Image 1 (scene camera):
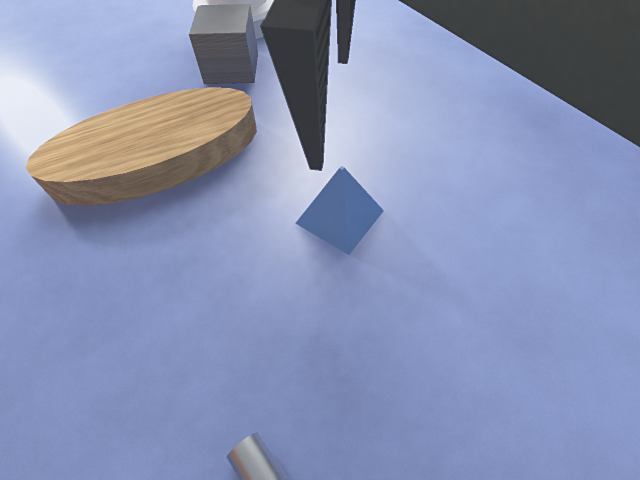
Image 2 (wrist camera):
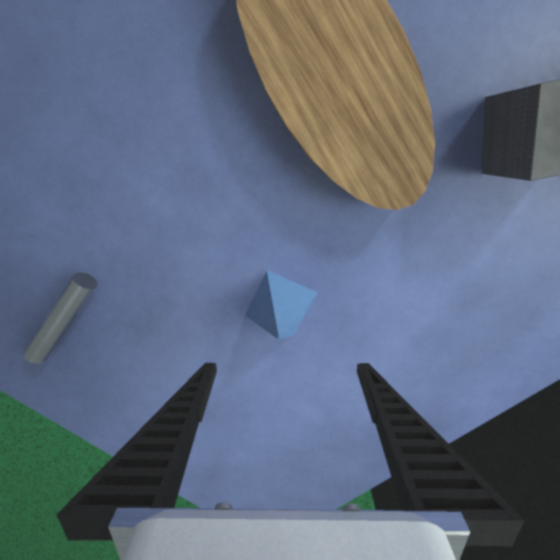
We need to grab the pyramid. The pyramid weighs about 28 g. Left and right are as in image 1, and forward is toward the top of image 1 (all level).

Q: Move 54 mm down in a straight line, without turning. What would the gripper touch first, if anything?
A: Nothing
